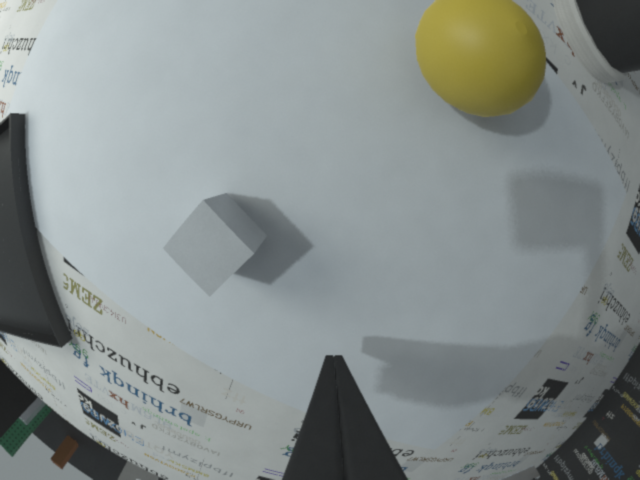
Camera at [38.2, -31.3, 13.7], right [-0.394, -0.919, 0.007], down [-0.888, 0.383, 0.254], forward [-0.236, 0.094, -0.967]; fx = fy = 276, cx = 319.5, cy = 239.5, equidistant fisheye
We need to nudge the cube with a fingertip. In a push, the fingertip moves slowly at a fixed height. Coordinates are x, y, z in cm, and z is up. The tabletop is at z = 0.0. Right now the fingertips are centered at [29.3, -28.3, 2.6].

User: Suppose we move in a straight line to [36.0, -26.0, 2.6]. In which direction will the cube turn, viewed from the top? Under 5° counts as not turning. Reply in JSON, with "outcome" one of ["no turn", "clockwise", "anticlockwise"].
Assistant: {"outcome": "no turn"}
